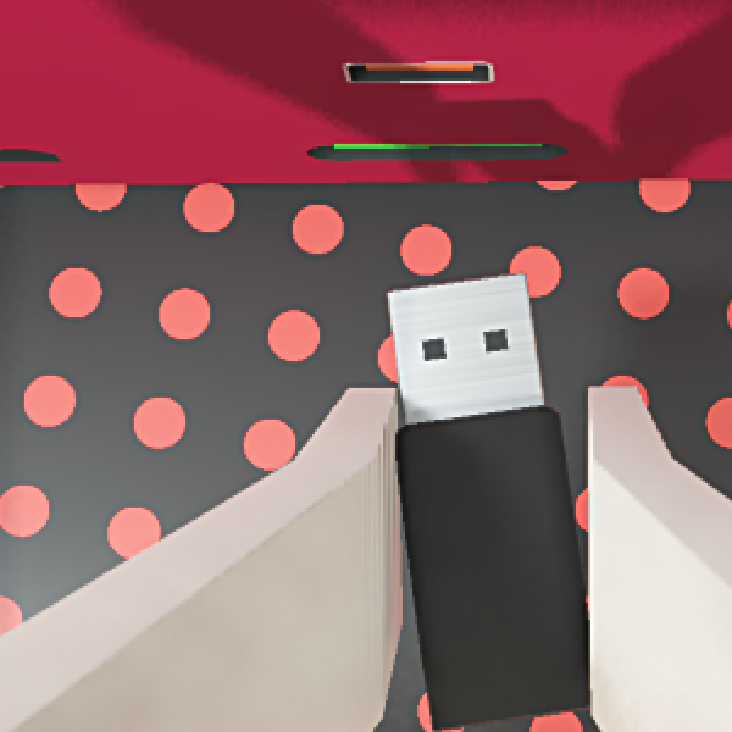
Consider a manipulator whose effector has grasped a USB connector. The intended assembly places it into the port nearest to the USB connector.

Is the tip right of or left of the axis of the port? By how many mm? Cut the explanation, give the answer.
Right, 3.3 mm
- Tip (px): (457, 286)
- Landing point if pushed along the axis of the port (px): (456, 58)
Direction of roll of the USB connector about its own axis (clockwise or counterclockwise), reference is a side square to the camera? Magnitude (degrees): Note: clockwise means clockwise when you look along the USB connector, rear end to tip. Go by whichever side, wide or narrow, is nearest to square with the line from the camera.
Counterclockwise, 1°
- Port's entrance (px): (419, 72)
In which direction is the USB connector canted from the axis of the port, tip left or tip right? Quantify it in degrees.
Left, 7°
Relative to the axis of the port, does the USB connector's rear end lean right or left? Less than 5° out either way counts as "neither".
Right
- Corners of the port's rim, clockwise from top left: (346, 64), (488, 63), (490, 80), (352, 81)
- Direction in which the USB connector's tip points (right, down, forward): [-0.15, -0.97, 0.18]
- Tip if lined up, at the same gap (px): (419, 296)
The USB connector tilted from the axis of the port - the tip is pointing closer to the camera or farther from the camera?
Farther
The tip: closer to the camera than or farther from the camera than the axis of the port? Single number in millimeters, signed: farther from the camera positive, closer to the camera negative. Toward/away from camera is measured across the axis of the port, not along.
-4.4
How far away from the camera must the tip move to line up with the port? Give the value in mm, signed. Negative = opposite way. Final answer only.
4.4
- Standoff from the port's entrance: 20.5 mm
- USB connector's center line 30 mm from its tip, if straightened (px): (459, 636)
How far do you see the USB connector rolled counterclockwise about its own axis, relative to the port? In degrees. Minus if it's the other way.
0
